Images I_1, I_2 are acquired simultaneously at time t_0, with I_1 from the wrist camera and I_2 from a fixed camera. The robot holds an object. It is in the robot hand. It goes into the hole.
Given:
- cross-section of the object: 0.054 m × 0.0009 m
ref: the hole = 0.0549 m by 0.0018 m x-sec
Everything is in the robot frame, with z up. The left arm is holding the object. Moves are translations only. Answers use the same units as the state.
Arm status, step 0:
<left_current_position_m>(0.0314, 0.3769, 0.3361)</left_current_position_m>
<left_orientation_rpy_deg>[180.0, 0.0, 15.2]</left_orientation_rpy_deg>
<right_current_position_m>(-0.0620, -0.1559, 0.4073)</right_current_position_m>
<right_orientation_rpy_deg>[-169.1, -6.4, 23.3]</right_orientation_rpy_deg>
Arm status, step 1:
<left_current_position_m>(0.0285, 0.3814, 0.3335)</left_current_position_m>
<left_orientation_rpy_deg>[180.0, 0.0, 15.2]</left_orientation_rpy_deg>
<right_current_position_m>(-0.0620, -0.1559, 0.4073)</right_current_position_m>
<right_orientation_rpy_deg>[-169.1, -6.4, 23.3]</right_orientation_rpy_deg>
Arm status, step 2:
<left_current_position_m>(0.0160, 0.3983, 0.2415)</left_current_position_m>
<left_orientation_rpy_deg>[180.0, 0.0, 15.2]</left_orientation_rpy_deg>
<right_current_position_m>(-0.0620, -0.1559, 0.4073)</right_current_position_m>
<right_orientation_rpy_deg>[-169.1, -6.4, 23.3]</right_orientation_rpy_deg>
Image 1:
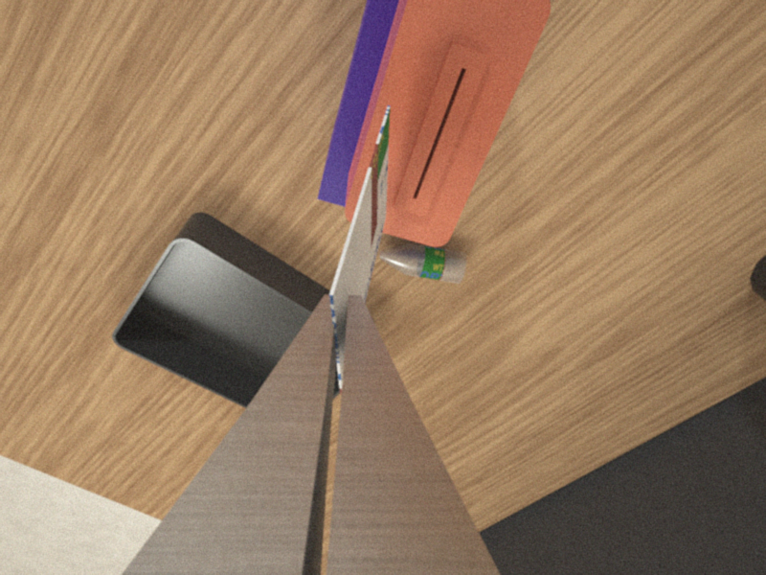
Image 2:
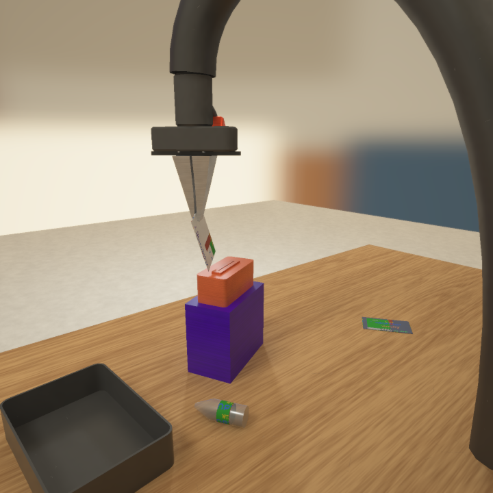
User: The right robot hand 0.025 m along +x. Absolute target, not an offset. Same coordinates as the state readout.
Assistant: (-0.0370, -0.1559, 0.4073)

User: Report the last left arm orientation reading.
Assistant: [180.0, 0.0, 15.2]
